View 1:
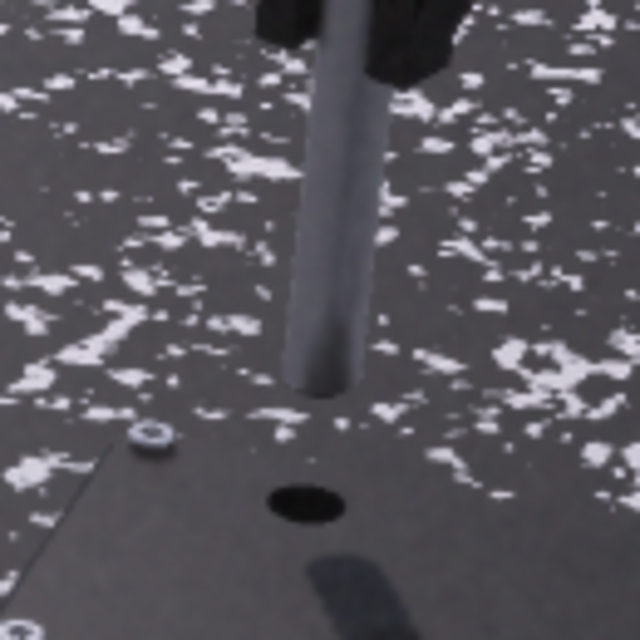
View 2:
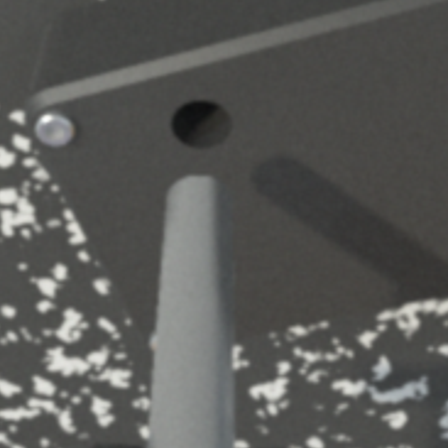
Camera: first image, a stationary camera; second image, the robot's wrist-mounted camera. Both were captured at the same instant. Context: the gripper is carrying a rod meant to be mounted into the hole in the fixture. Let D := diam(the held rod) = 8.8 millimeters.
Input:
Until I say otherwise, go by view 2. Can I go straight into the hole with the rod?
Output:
Yes. It's lined up and straight, so guide it straight in.
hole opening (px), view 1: (306, 504)
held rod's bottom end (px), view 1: (320, 383)
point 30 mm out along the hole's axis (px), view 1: (334, 262)
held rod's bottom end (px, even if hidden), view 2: (199, 196)
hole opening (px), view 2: (201, 124)
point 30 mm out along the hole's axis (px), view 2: (197, 278)
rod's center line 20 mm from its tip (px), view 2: (195, 313)
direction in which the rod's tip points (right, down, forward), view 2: [0.03, -0.54, 0.84]
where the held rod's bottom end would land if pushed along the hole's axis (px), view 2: (201, 125)
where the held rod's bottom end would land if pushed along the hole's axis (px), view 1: (306, 504)
